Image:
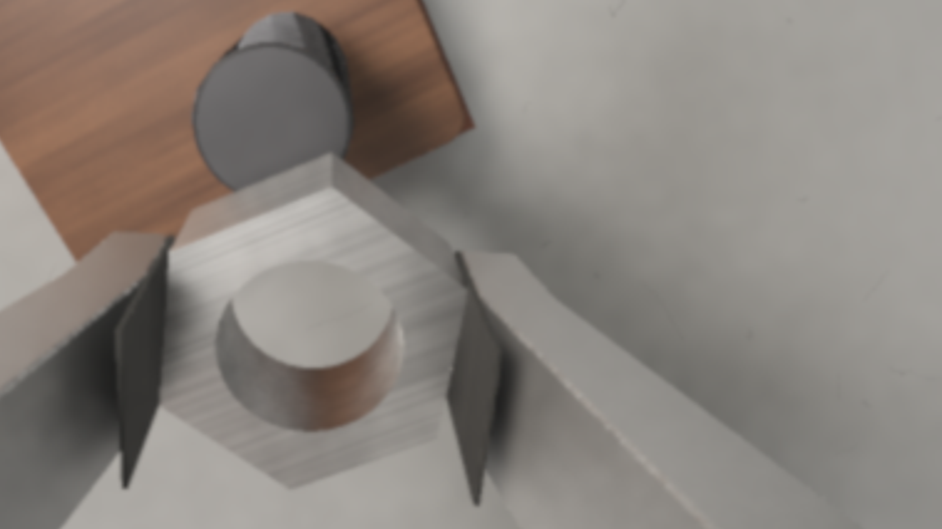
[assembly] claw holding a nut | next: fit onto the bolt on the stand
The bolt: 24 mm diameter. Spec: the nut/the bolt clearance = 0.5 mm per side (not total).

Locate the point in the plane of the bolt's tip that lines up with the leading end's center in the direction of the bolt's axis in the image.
(312, 291)
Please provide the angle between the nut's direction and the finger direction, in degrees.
0
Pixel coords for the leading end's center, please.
(312, 294)
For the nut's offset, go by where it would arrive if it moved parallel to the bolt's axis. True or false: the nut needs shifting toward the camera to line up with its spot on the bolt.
True
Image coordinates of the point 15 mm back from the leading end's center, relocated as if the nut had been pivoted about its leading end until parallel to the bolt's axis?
(310, 333)
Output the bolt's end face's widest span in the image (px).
154
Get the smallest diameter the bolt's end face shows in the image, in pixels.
148
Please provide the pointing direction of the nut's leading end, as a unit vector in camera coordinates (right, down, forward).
[0.00, -0.40, 0.92]
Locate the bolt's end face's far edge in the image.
(262, 198)
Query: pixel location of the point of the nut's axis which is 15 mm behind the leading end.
(310, 333)
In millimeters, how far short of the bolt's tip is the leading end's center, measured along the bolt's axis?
Unclear when looking along the axis: about 0 to 8 mm. A look from the side would settle it.
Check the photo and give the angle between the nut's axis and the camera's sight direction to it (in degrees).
21
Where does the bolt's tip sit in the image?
(272, 126)
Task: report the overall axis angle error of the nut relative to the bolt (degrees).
0
